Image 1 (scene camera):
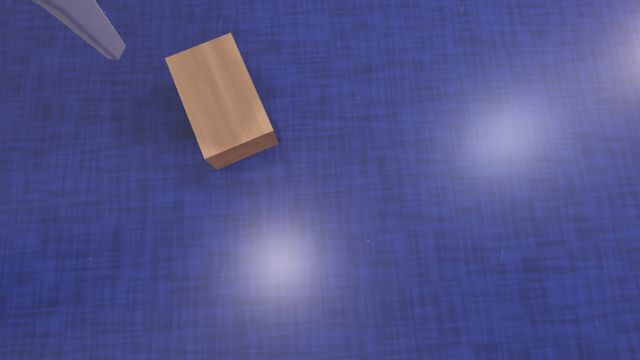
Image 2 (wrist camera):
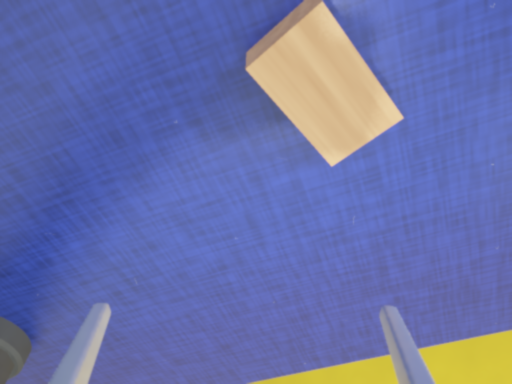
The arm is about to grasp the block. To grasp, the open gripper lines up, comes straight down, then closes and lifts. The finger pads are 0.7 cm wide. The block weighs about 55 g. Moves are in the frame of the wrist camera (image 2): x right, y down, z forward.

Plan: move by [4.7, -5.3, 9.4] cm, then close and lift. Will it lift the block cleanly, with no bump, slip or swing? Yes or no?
No
